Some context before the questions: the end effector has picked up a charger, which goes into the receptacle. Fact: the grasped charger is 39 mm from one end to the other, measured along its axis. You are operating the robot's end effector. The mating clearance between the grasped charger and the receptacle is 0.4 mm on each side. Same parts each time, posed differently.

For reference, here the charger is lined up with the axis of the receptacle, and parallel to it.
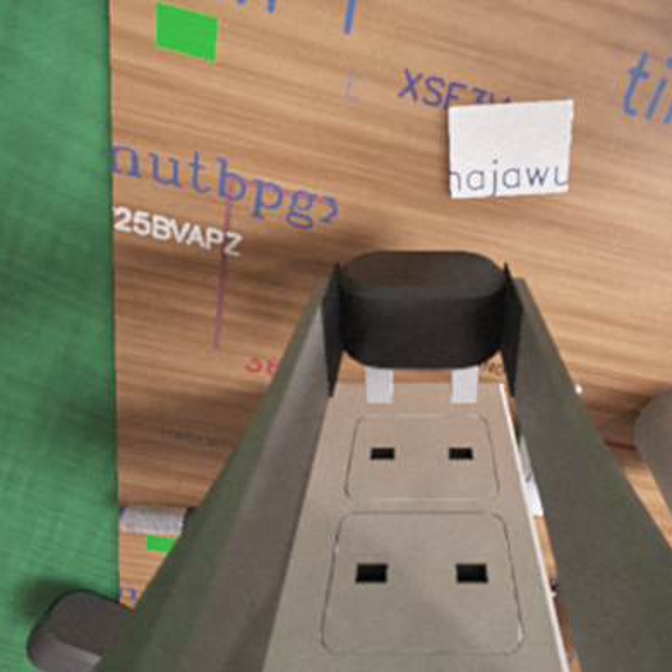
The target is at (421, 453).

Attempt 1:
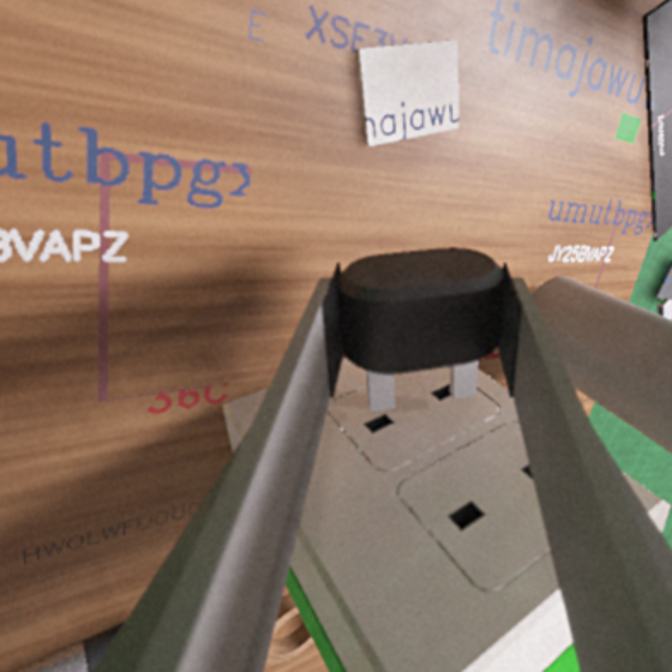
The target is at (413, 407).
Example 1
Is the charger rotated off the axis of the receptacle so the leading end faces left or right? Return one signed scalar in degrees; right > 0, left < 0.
1

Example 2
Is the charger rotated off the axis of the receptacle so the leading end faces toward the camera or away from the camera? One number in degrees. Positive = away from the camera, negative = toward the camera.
-1

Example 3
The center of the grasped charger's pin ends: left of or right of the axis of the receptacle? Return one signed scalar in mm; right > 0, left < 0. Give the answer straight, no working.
3
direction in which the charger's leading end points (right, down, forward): [0.01, 0.90, 0.43]

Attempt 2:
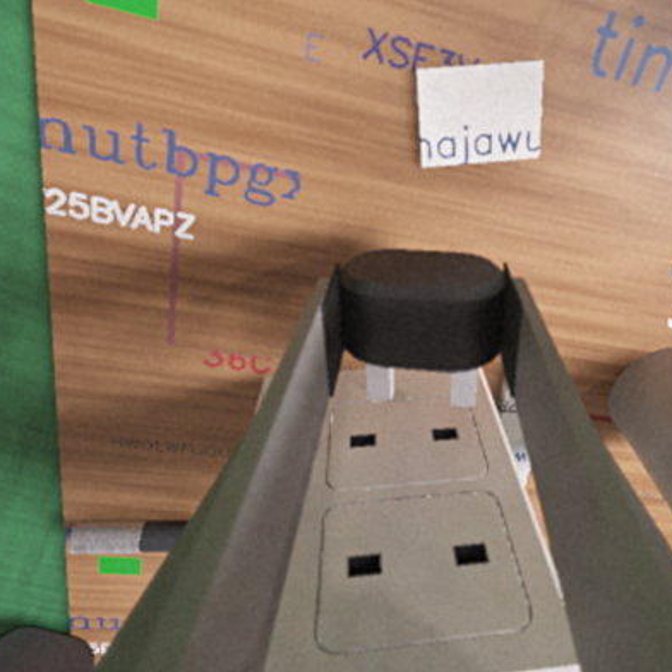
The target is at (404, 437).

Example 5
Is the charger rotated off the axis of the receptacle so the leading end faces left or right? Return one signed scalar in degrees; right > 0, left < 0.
0

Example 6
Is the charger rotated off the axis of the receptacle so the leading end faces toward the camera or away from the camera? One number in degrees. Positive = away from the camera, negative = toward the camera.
0

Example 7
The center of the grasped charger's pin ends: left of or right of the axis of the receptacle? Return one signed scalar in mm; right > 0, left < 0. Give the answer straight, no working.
5
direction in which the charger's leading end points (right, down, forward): [0.00, 0.89, 0.45]

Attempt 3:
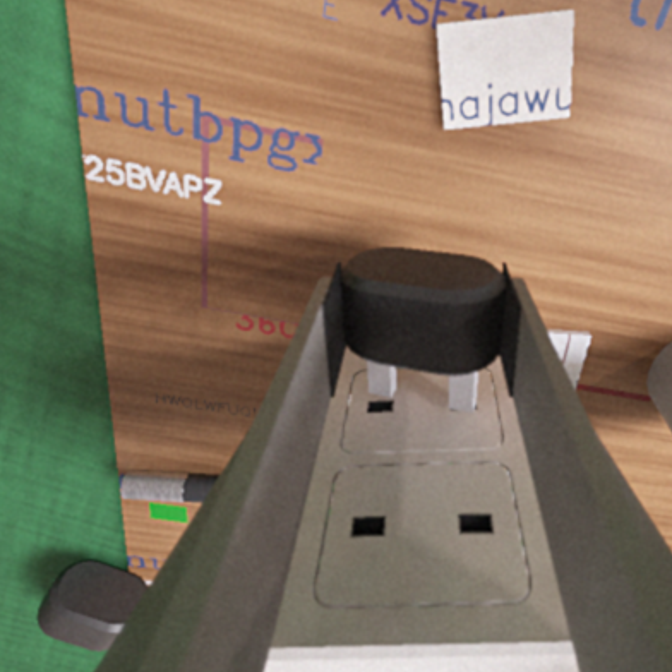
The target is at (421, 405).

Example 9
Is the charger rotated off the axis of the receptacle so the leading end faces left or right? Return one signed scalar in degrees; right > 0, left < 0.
-2

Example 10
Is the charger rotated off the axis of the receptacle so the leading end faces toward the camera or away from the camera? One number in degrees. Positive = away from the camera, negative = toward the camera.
-3

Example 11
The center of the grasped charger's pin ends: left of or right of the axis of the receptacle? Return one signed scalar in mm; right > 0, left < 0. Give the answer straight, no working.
0
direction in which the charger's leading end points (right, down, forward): [0.00, 0.89, 0.45]

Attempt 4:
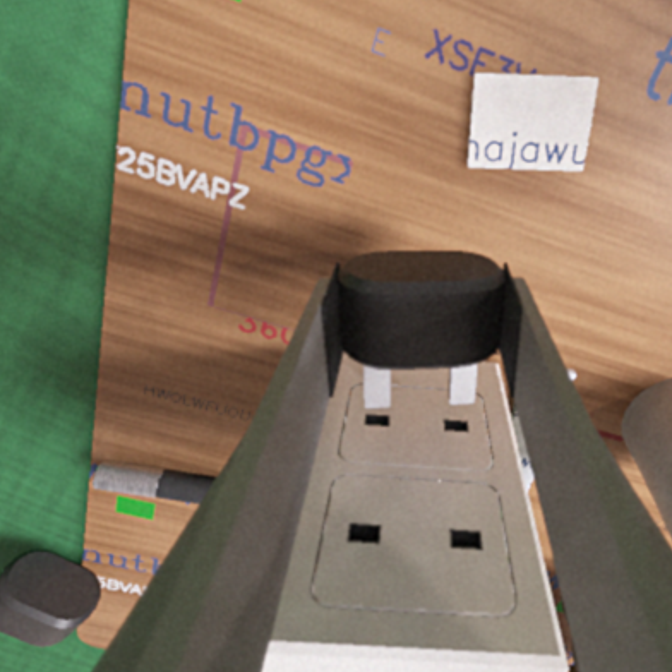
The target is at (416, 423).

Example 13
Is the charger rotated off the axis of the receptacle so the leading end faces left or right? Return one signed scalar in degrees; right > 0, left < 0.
4

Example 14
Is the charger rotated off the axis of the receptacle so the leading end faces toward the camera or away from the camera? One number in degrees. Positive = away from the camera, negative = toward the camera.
-3
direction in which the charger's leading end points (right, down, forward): [-0.02, 0.92, 0.40]

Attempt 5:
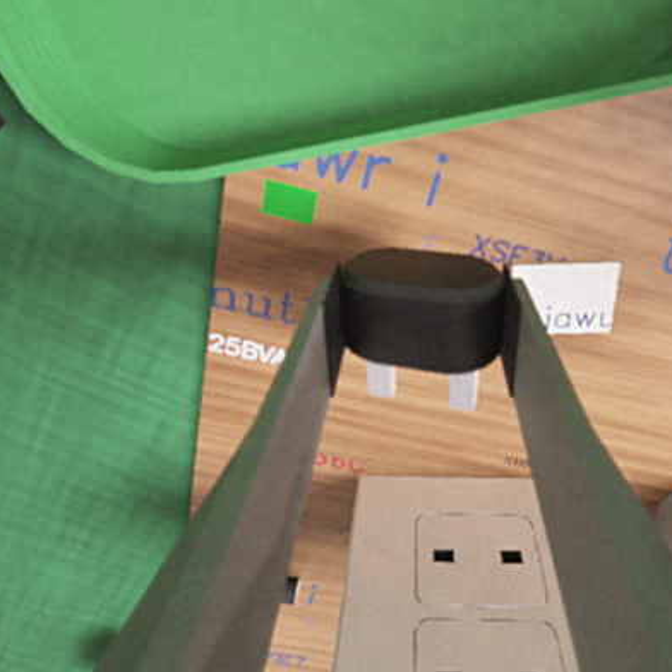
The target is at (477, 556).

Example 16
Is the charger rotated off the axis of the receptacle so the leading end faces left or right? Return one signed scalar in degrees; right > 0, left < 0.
1

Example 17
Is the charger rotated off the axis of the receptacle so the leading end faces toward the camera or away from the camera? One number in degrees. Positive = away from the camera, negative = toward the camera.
0

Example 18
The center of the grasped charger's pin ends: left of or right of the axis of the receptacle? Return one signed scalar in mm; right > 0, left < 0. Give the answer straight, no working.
-19
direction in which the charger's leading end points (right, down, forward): [0.00, 0.89, 0.45]

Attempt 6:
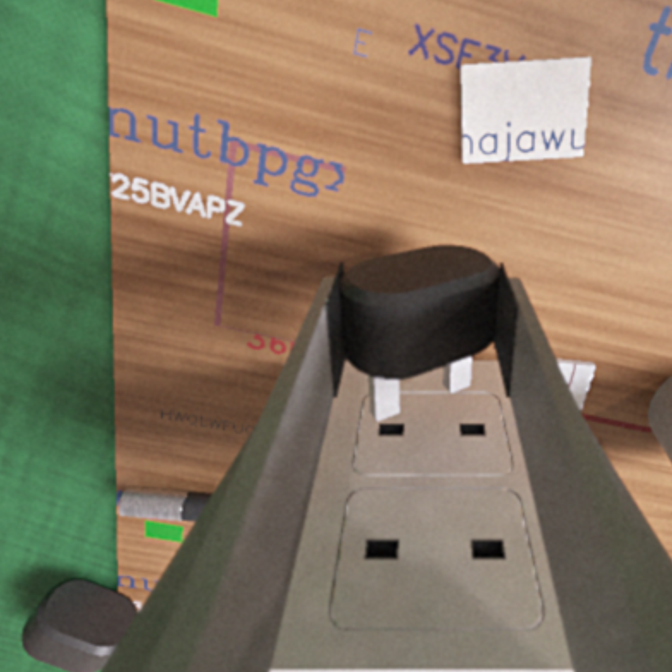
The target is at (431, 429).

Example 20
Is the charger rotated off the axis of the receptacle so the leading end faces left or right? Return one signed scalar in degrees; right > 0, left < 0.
0

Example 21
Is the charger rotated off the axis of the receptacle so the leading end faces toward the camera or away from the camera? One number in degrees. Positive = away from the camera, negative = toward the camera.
0

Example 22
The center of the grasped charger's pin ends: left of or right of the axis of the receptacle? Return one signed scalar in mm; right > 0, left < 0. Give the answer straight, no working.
-3
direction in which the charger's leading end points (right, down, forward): [0.00, 0.90, 0.44]

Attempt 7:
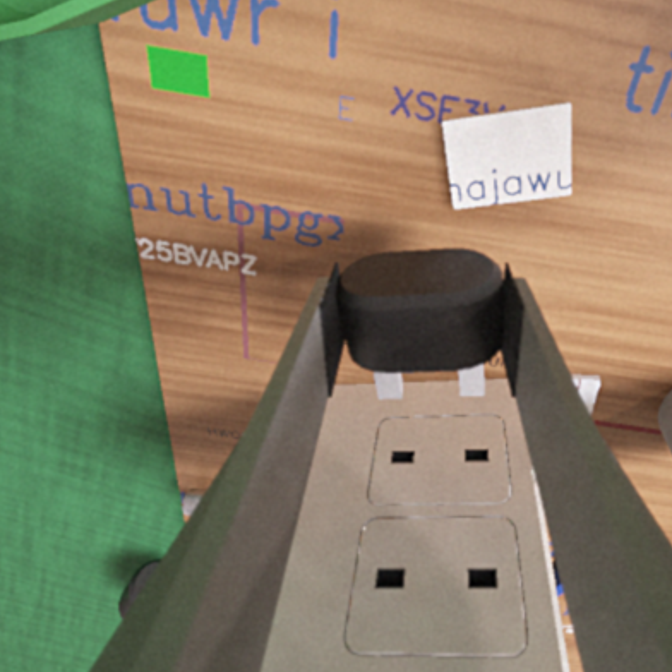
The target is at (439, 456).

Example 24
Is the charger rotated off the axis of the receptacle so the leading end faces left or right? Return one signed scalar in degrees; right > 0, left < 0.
0

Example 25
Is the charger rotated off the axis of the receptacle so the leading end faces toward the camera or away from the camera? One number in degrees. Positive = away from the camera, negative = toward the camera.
0

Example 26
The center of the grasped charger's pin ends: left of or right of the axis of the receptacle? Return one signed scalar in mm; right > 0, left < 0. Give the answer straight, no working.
0
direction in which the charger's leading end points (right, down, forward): [0.10, 0.84, 0.53]
